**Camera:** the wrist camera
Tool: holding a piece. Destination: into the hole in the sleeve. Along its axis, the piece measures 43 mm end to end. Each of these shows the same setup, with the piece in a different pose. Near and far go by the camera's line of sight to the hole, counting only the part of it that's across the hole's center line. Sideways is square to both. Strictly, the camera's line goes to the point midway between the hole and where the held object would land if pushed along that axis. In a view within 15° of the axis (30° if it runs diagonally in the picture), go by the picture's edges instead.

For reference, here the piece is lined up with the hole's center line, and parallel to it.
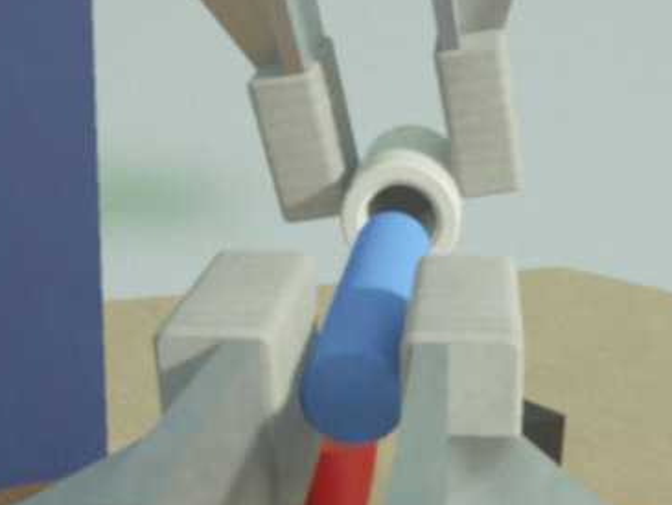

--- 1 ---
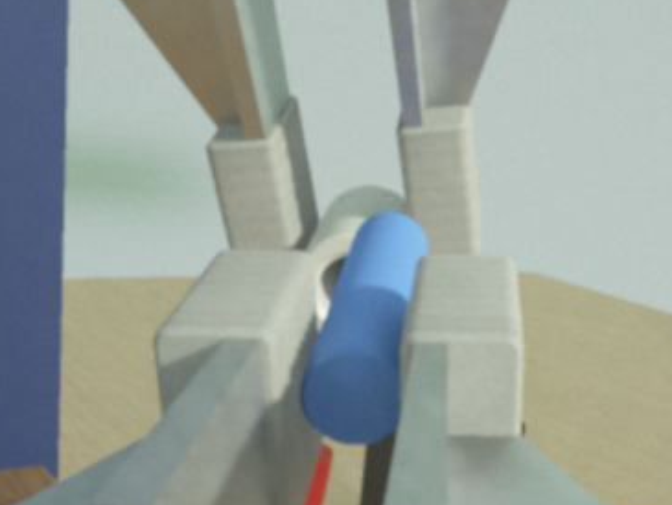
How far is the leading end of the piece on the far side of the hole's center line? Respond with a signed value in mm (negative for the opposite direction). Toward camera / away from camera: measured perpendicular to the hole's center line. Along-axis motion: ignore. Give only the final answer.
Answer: -9.6
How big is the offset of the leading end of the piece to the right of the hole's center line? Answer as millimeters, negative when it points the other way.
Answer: 2.9

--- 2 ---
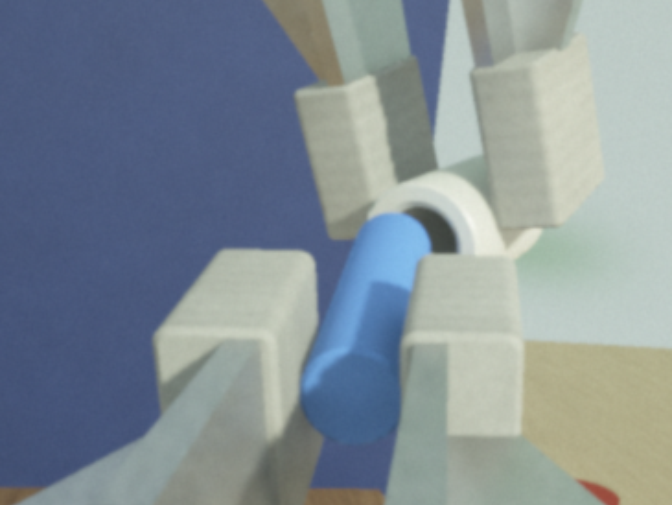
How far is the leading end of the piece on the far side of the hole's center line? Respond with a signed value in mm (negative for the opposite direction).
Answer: 1.9
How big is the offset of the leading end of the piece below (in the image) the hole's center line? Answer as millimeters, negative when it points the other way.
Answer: -1.3
